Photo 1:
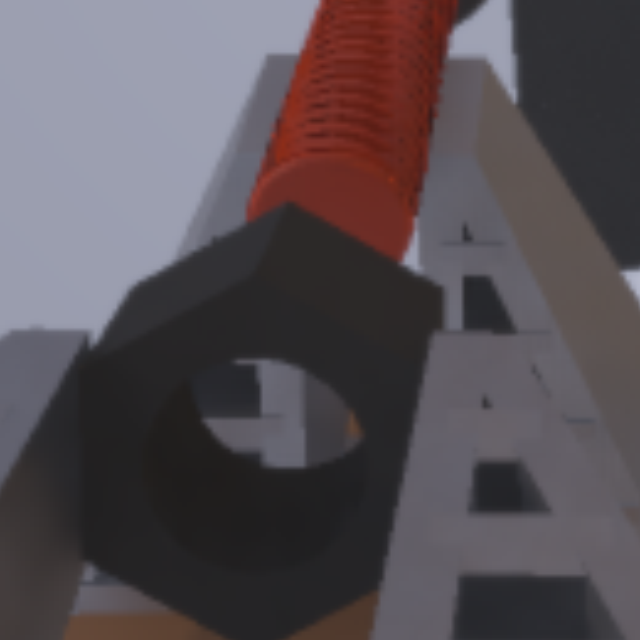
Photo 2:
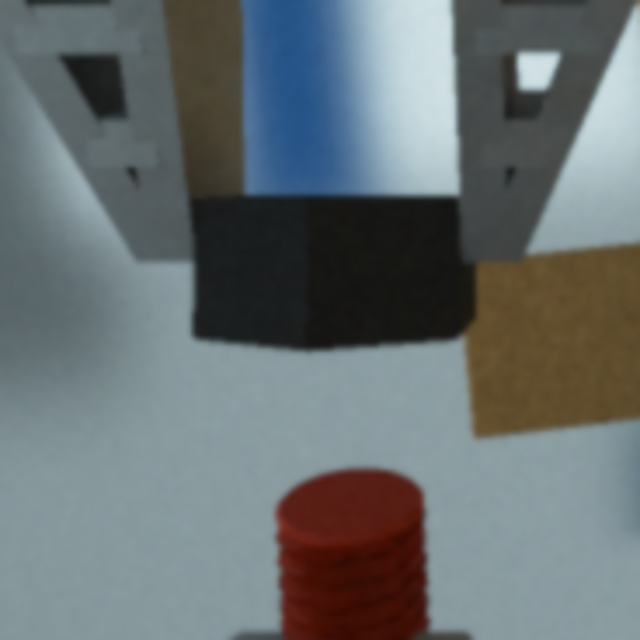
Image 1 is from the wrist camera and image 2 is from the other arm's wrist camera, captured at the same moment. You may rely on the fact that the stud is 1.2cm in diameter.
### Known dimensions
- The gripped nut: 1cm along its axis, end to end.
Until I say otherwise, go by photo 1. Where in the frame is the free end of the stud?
(329, 228)

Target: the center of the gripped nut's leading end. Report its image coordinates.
(290, 371)

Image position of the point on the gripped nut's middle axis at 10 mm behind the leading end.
(255, 464)

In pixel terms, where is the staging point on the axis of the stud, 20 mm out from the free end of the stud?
(270, 445)

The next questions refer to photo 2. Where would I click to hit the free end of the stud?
(350, 499)

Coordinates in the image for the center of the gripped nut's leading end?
(343, 330)

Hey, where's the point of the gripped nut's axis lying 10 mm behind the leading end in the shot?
(344, 199)

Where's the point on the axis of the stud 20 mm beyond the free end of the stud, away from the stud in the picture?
(339, 255)

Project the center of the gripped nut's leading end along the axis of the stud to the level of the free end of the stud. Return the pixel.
(350, 499)

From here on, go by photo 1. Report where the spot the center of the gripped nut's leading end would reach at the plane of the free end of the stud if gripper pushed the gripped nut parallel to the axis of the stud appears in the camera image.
(329, 228)

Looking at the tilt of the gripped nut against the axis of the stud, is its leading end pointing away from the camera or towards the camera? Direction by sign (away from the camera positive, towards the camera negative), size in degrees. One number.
12

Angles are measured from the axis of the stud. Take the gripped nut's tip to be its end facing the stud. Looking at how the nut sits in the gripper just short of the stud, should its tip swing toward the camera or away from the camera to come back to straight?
Its tip should swing 12° toward the camera.

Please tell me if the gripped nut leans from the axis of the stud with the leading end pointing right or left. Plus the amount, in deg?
right, 3°

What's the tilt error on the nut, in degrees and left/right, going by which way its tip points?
3° right
